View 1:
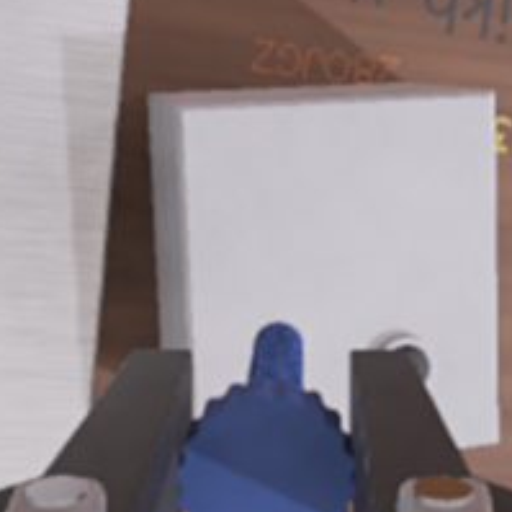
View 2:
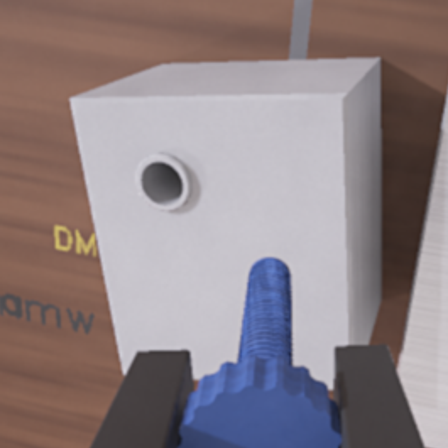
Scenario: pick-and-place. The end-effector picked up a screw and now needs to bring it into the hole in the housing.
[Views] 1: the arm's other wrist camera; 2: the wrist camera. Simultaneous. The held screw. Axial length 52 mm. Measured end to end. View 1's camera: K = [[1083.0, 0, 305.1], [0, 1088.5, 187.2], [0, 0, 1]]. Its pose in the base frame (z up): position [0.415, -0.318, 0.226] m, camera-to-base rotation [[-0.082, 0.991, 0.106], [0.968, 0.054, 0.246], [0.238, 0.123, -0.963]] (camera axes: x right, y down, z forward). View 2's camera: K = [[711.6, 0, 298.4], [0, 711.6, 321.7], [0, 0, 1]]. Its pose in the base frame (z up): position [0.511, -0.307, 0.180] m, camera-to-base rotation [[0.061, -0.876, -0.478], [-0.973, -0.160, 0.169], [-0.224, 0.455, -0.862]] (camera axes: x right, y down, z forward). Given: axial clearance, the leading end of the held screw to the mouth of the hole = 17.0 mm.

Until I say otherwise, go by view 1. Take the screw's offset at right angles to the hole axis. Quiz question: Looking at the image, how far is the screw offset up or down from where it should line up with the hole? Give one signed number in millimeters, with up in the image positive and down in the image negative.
+11 mm
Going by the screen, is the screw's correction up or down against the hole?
The correction is down on the screen.
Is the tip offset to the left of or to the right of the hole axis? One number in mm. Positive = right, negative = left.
-27
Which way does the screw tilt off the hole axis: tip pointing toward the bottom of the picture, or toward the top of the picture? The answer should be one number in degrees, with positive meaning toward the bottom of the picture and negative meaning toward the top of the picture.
-1
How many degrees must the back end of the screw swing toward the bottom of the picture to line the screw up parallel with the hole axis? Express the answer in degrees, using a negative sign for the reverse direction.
-1
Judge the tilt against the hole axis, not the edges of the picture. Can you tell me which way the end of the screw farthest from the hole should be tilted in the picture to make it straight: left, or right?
Right
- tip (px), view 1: (278, 345)
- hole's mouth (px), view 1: (405, 369)
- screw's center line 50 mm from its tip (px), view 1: (267, 475)
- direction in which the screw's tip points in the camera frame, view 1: [0.00, -0.14, 0.99]
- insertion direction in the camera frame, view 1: [-0.24, -0.12, 0.96]
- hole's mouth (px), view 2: (161, 183)
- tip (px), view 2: (269, 276)
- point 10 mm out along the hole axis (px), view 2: (141, 199)
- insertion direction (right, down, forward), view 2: [0.22, -0.45, 0.86]
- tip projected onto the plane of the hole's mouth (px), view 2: (291, 242)
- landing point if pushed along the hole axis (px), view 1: (257, 318)
